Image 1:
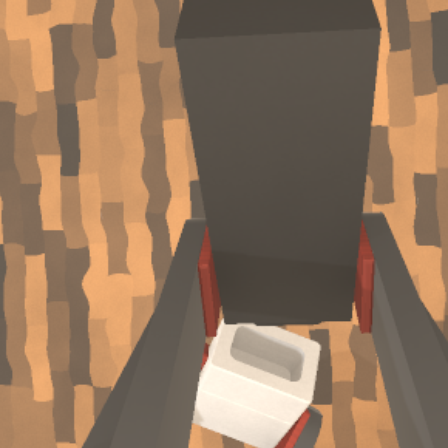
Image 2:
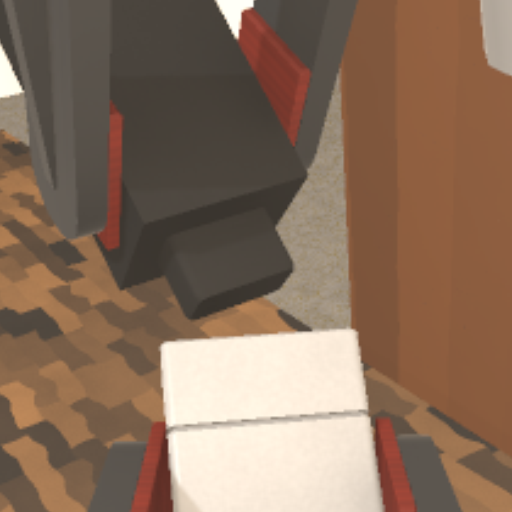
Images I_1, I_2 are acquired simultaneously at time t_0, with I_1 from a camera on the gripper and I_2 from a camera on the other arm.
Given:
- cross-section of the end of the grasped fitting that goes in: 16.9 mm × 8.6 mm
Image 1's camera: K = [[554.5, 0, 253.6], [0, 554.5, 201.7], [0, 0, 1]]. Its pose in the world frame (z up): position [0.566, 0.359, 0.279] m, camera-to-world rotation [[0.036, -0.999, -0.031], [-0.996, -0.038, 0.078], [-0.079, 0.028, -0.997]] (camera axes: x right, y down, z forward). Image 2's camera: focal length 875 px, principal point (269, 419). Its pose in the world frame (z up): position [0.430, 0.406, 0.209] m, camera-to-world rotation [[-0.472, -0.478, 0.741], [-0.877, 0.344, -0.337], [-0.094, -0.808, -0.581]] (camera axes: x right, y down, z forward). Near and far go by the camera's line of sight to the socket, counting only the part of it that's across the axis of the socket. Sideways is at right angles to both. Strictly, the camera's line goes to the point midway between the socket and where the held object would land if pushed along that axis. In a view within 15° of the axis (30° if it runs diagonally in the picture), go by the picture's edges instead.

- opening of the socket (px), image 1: (268, 353)
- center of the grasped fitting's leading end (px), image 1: (287, 310)
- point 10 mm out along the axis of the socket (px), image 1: (281, 331)
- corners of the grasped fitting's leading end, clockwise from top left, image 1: (253, 297), (320, 295), (322, 324), (252, 326)
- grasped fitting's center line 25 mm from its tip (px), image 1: (284, 239)
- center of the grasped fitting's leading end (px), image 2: (242, 294)
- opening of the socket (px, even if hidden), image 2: (254, 357)
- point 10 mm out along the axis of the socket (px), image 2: (246, 291)
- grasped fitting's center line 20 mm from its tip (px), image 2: (183, 179)
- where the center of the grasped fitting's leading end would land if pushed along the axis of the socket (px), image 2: (250, 369)
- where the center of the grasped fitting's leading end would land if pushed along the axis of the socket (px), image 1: (271, 337)

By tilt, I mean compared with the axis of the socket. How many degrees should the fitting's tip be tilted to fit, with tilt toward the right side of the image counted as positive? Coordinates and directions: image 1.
-18°

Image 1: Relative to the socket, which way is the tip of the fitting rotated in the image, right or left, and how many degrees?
Right, 18 degrees

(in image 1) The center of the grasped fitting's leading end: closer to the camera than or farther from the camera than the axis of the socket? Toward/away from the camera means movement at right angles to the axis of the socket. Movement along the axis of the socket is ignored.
farther

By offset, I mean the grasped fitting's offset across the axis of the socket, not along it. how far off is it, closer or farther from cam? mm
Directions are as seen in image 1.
farther, 5 mm

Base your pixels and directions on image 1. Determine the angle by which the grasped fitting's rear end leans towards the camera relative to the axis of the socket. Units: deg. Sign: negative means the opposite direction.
10

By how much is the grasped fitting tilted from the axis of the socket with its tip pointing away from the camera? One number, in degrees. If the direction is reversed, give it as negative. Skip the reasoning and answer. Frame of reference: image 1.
10

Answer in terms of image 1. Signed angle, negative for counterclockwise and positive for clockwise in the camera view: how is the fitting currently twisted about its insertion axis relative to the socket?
-13°

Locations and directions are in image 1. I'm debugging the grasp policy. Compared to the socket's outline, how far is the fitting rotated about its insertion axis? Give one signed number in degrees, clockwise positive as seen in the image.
-13°

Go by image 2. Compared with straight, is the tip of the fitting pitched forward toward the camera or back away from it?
The tip is pitched back away from the camera.

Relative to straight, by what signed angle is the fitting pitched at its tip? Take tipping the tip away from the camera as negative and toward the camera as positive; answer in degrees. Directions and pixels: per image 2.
-7°

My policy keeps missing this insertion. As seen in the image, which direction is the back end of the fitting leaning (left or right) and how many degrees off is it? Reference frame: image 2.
Left, 20 degrees

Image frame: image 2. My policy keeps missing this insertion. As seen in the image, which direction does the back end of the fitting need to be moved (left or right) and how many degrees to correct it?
Right, 20 degrees
